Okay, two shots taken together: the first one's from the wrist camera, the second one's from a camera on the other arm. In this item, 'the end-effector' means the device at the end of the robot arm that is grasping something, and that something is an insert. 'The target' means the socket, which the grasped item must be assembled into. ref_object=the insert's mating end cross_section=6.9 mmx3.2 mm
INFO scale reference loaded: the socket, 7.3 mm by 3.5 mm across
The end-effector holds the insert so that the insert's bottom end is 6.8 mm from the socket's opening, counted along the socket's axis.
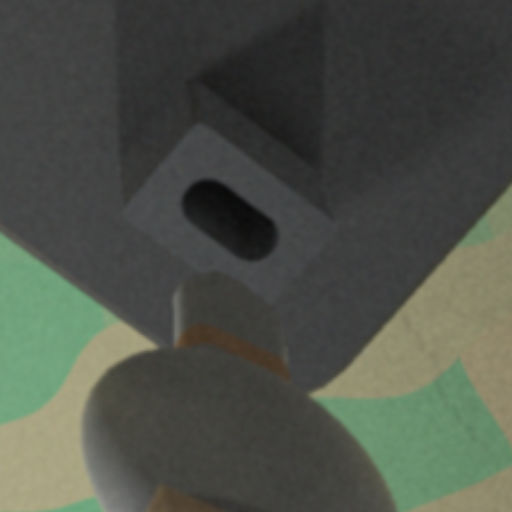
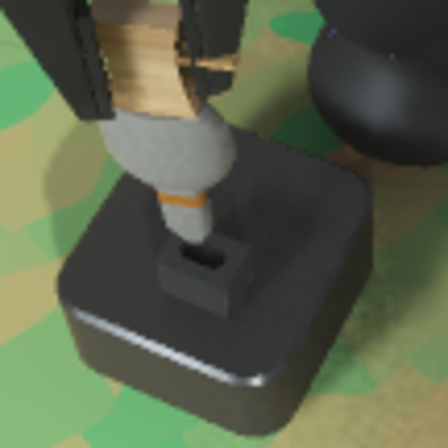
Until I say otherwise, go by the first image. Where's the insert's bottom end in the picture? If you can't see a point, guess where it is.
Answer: x=225, y=285
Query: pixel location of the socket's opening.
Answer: x=230, y=220
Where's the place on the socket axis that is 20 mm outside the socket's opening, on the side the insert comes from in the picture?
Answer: x=259, y=362
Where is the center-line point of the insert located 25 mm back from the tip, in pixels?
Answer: x=243, y=489
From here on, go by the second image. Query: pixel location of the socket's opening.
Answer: x=202, y=253
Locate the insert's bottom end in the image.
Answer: x=194, y=238
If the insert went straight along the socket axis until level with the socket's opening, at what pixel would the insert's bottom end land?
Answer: x=198, y=263
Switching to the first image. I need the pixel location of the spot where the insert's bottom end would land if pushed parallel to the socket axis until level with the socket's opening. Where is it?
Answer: x=217, y=240
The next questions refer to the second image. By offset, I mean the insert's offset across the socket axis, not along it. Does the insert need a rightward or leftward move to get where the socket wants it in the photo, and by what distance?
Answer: Rightward, 0.8 mm
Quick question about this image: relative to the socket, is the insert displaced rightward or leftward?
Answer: It's displaced leftward.
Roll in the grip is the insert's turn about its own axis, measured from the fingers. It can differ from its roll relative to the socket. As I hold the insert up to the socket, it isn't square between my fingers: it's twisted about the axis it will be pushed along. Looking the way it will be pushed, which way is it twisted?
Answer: Clockwise
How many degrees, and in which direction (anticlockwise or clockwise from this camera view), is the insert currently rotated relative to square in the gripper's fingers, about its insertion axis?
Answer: 26°, clockwise
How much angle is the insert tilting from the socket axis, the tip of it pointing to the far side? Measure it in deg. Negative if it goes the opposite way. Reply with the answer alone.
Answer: -1
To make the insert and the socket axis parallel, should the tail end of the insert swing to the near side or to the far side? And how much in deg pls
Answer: Near side, 1°
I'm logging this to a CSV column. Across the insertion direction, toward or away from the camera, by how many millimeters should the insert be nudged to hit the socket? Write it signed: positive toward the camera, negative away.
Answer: -1.5
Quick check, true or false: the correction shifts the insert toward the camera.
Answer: False
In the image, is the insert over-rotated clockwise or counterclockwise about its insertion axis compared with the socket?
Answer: counterclockwise
